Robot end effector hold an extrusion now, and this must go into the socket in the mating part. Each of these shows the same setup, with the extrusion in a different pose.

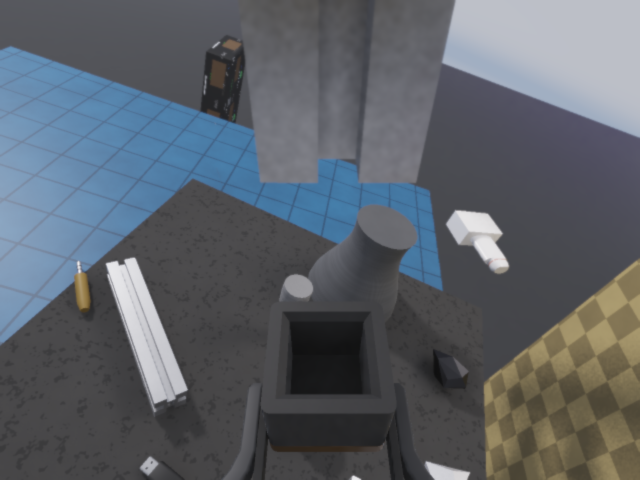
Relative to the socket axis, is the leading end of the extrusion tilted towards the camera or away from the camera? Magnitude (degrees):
0°

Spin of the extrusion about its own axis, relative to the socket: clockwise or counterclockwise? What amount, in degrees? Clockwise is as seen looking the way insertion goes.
0°
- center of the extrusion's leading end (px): (335, 142)

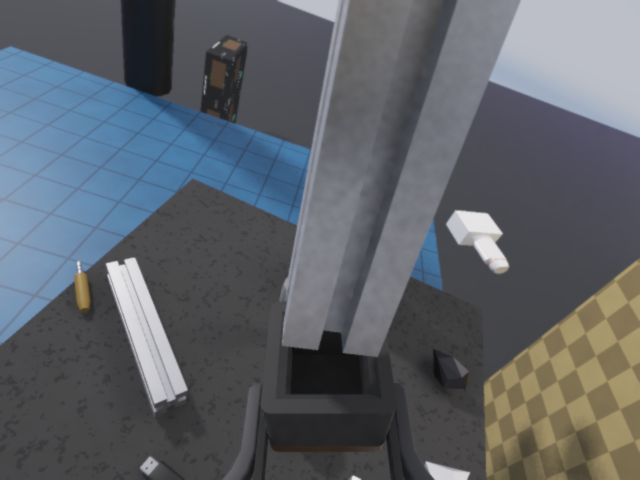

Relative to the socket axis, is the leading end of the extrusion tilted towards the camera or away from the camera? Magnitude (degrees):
12° towards

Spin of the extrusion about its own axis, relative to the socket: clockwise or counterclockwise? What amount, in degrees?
0°
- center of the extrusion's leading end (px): (328, 316)

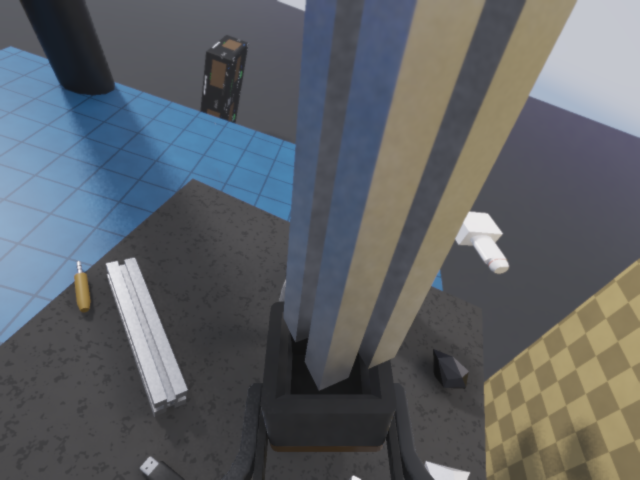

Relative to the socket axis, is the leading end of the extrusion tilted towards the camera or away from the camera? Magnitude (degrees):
1° away

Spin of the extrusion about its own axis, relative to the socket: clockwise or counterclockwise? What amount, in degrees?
26° counterclockwise
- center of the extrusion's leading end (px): (337, 336)
